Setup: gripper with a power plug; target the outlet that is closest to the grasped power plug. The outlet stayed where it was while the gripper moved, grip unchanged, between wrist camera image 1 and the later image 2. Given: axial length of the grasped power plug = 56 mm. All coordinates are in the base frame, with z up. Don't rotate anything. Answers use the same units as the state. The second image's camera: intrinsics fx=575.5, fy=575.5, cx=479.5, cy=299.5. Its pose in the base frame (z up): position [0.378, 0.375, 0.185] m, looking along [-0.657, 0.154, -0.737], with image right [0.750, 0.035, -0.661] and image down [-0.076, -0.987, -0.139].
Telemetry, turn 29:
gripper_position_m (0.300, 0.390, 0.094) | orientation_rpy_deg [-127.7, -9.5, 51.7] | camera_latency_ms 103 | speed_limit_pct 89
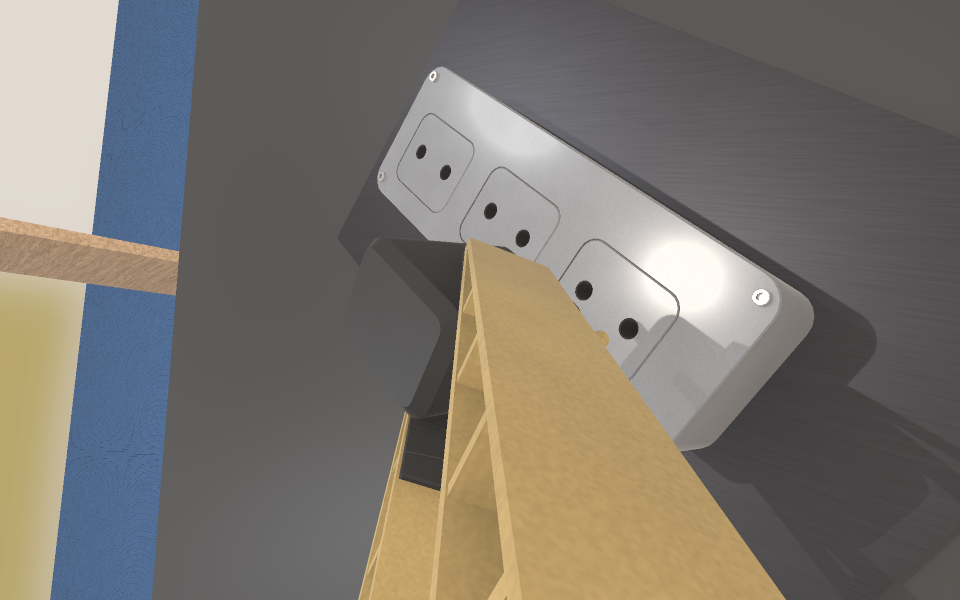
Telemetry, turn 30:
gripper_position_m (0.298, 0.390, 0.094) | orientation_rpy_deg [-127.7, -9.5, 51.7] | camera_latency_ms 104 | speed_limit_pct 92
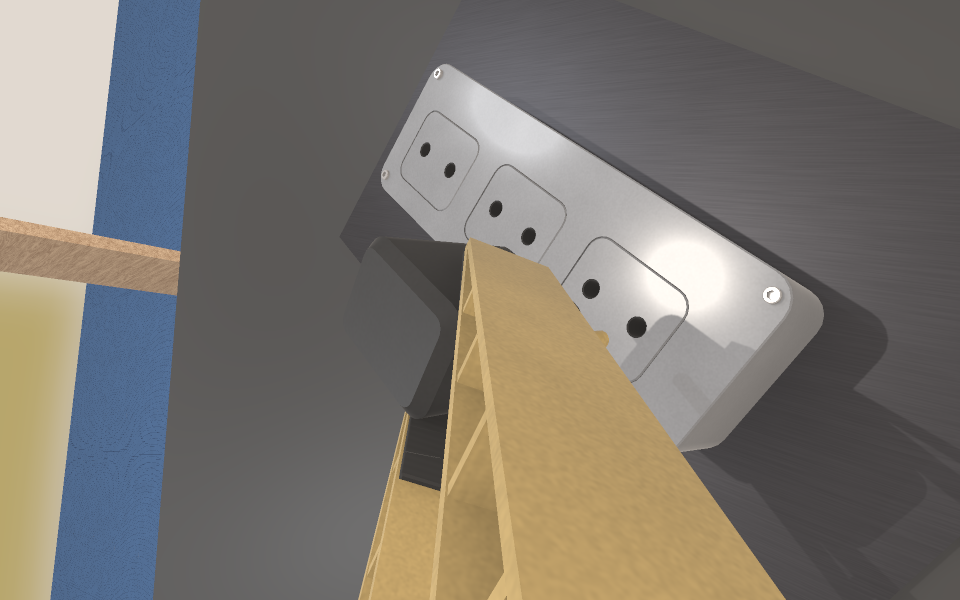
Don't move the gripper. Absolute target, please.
(0.298, 0.390, 0.094)
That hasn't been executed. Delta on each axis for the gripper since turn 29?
(-0.002, 0.000, 0.000)
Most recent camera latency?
104 ms
